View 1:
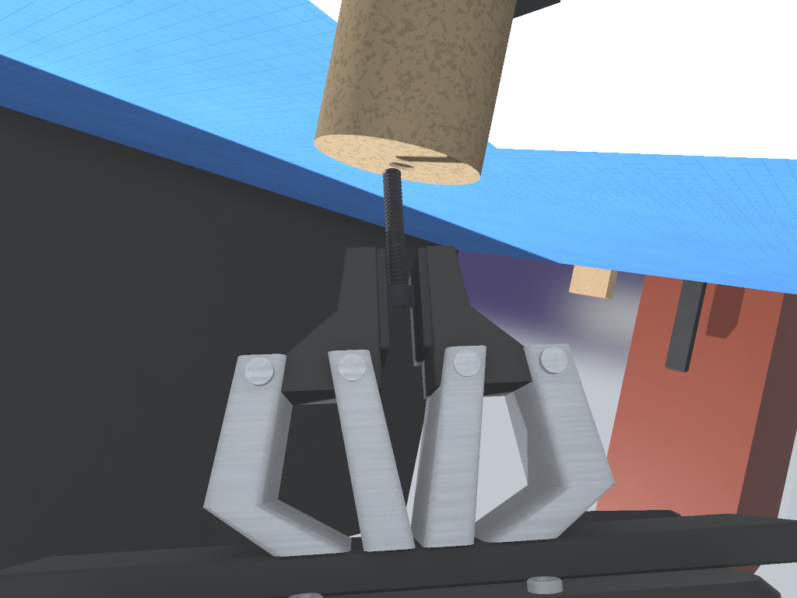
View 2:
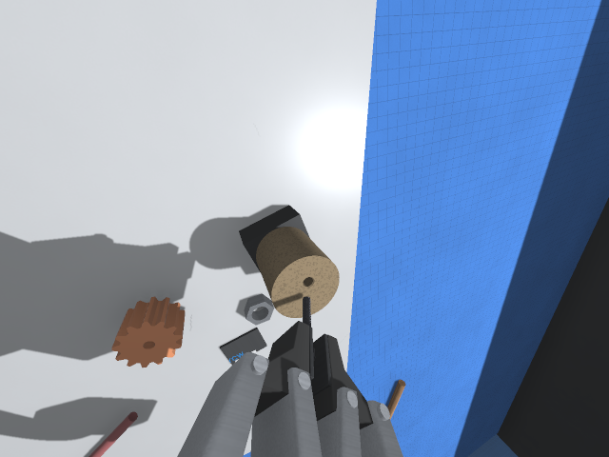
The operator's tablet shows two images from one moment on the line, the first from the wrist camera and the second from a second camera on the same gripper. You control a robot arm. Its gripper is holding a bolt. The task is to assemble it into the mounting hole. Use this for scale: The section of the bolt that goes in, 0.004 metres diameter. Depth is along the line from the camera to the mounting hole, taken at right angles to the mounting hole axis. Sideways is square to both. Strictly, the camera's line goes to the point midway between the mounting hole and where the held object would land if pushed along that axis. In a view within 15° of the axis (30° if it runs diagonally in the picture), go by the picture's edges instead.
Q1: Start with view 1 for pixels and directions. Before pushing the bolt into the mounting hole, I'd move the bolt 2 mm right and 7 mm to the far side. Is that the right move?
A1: No. Tilt the bolt's tail end 13° left and 19° to the far side, pivoting on its tip. Then make that move, and slide it straight in.
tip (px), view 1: [391, 172]
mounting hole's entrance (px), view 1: [403, 166]
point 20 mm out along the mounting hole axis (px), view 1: [385, 254]
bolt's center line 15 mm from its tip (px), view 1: [395, 237]
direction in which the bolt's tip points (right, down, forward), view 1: [-0.05, -0.96, 0.29]
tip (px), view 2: [306, 298]
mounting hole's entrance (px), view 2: [308, 282]
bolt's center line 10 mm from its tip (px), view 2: [306, 315]
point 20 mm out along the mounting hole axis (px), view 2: [326, 309]
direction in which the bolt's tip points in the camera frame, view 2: [0.00, -0.51, 0.86]
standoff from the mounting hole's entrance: 3 mm
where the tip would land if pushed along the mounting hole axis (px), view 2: [304, 294]
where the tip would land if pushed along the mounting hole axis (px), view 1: [394, 158]

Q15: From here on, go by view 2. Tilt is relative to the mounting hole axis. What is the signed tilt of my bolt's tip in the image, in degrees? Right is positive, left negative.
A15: 23°
